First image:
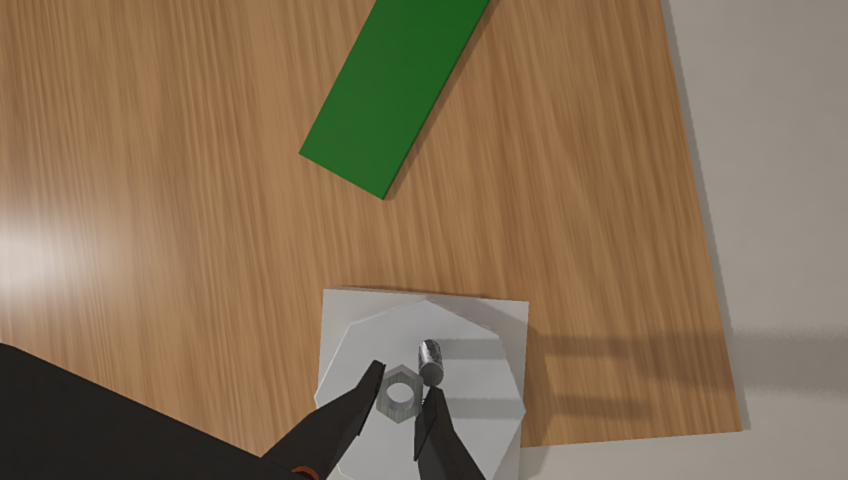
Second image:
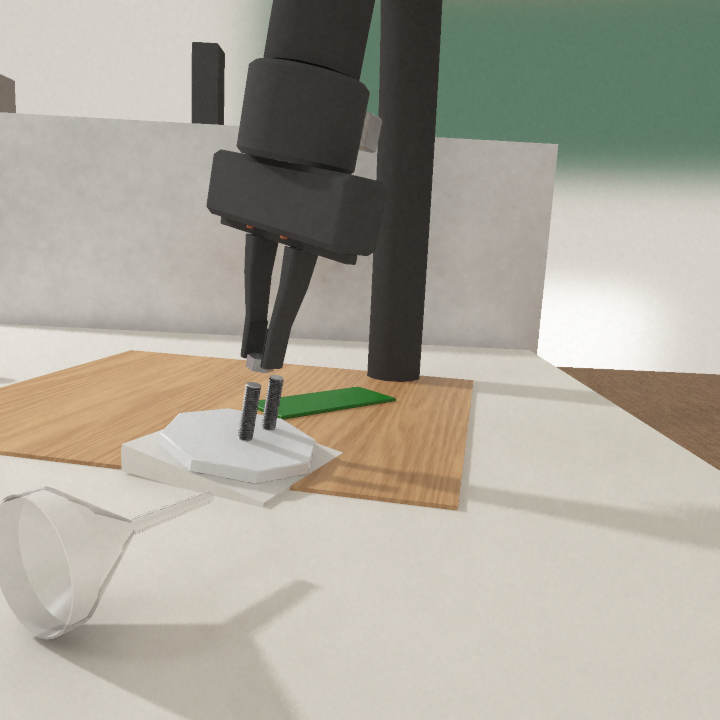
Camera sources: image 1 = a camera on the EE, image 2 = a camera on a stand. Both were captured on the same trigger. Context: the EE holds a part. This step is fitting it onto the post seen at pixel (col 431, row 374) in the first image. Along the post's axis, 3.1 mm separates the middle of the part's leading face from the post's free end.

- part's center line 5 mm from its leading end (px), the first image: [400, 393]
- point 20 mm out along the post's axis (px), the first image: [432, 395]
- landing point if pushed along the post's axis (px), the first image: [401, 385]
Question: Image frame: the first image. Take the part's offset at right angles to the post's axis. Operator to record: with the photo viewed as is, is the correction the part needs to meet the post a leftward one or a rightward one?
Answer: Rightward
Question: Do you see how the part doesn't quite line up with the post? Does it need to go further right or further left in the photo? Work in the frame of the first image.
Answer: It needs to go further right.
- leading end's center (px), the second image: [259, 368]
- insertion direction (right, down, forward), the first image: [0.02, 0.00, 1.00]
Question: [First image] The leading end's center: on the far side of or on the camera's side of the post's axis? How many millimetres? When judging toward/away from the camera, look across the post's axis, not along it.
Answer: 4.6 mm to the far side
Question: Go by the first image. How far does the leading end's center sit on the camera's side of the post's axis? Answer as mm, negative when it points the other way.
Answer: -4.6
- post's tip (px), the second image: [276, 377]
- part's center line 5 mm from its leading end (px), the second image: [260, 361]
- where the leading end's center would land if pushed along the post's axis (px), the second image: [258, 373]
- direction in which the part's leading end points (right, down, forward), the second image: [-0.20, 0.95, 0.24]
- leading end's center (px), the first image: [400, 388]
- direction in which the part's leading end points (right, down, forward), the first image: [0.01, -0.01, 1.00]
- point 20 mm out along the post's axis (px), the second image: [282, 347]
